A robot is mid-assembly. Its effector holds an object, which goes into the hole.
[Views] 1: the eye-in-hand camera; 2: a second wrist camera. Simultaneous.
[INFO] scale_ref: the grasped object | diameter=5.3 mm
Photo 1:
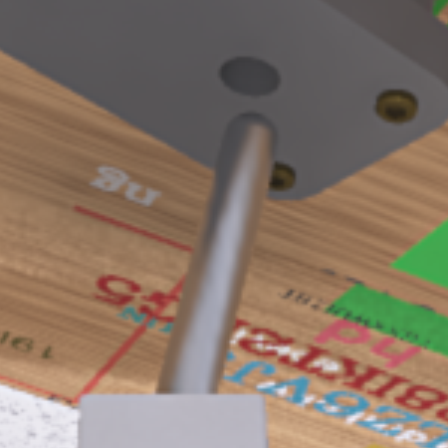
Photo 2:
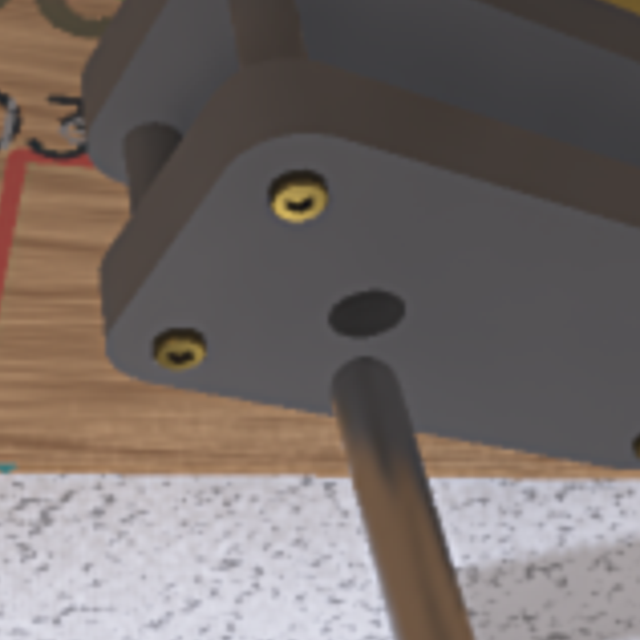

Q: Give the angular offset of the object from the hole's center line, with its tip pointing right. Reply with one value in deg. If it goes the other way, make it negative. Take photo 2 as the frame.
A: -3
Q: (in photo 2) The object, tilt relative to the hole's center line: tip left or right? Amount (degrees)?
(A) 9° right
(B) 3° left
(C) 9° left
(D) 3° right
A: B
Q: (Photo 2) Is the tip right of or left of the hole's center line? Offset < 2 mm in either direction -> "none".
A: none
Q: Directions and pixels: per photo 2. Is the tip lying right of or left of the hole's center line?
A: left
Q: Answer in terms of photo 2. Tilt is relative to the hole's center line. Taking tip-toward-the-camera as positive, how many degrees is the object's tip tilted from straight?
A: -6 degrees
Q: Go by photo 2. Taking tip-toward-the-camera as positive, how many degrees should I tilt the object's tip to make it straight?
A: 6 degrees
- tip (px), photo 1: [256, 117]
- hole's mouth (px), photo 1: [249, 77]
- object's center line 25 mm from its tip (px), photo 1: [194, 361]
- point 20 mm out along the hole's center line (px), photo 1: [213, 250]
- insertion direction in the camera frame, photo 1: [0.20, -0.82, 0.54]
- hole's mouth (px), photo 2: [366, 314]
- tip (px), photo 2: [358, 366]
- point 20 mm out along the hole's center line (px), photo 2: [414, 541]
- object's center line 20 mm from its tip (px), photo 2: [418, 585]
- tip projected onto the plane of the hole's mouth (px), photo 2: [348, 317]
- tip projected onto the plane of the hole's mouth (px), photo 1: [264, 79]
